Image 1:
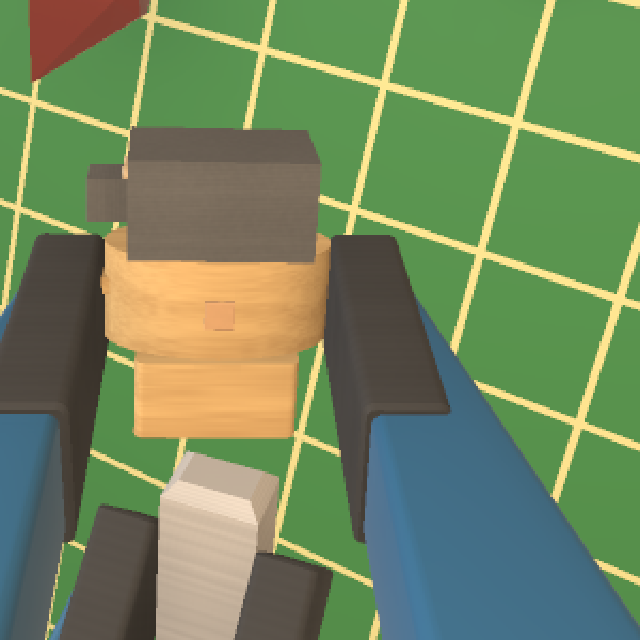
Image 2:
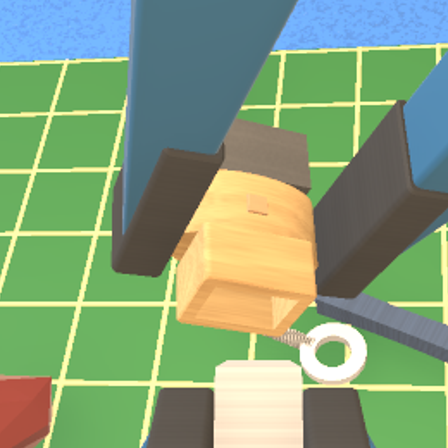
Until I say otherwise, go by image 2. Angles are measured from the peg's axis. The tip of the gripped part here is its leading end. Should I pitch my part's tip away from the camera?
Yes.
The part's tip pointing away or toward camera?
toward
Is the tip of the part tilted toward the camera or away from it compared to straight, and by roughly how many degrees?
Toward the camera, 6°
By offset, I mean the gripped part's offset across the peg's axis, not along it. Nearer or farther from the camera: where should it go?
nearer
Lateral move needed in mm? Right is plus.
2.2 mm
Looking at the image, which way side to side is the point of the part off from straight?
Right
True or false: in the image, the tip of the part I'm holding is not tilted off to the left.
True
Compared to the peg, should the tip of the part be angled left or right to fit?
Left.
